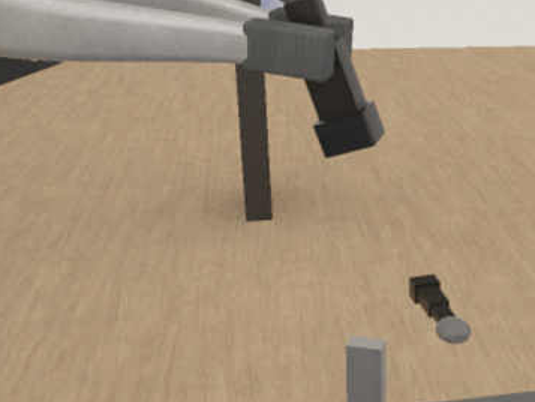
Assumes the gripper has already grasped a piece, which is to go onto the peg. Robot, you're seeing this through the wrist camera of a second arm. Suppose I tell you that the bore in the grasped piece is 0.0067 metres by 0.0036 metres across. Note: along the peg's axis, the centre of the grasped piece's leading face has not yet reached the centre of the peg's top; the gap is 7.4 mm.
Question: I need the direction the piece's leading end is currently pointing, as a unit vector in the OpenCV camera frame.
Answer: [0.31, 0.90, 0.31]
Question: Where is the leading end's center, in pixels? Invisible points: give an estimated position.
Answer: [355, 145]
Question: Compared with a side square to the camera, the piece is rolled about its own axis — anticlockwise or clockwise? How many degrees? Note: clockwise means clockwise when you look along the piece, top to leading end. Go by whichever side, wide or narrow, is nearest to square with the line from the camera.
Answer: clockwise, 22 degrees
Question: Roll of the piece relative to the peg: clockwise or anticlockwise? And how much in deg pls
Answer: 0 degrees
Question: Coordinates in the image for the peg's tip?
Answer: [365, 342]
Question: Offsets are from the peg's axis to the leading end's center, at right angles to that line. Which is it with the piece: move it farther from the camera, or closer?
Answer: Move it closer to the camera, 87 mm.
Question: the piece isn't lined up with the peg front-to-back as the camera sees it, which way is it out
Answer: back, away from the camera
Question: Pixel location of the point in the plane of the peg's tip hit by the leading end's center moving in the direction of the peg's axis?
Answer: [356, 171]
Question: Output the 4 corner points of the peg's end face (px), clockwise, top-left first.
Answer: [351, 335], [385, 340], [381, 350], [345, 345]
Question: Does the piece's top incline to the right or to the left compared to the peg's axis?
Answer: left
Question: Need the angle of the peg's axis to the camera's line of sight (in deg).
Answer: 58 degrees
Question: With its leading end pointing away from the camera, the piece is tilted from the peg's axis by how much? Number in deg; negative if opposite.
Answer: -4
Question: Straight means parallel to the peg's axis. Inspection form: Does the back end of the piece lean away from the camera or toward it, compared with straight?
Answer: The back end leans 4° away from the camera.
